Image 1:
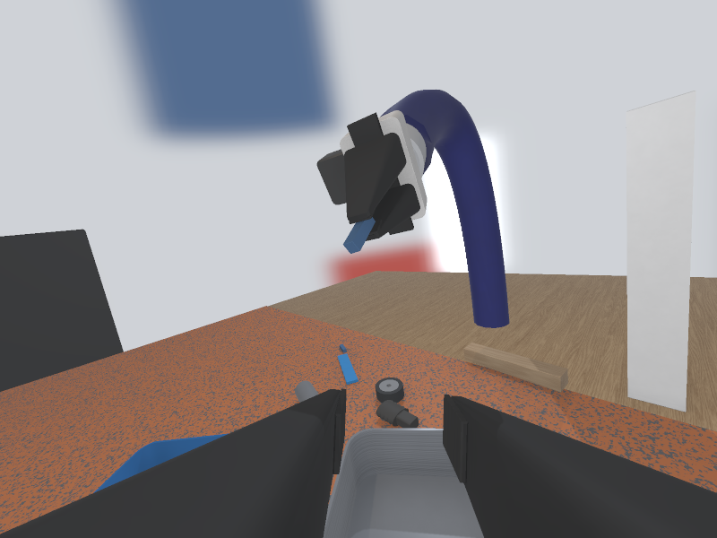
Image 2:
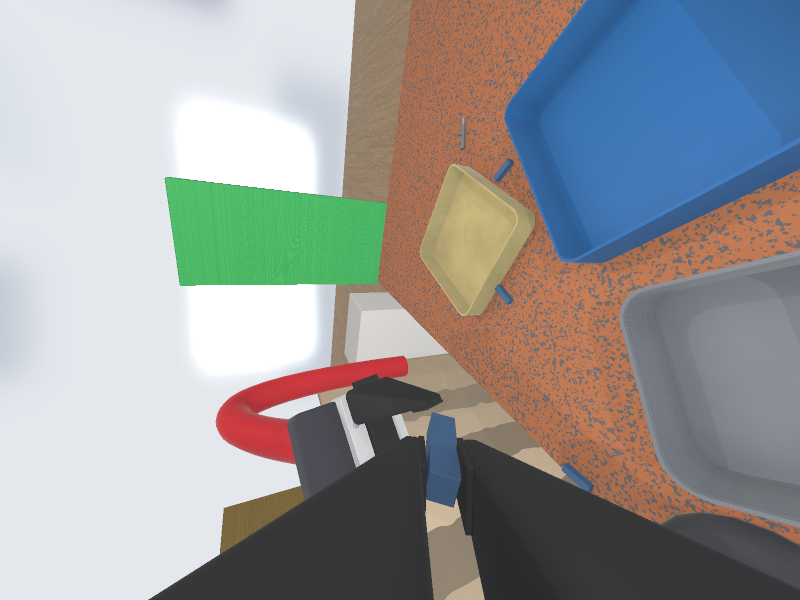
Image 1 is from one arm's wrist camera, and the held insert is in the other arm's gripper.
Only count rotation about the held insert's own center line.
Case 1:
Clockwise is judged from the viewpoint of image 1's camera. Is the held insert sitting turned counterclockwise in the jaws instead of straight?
yes
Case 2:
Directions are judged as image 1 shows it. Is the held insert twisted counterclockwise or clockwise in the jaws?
counterclockwise
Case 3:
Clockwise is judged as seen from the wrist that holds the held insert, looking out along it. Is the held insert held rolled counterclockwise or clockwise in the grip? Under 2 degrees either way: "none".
clockwise
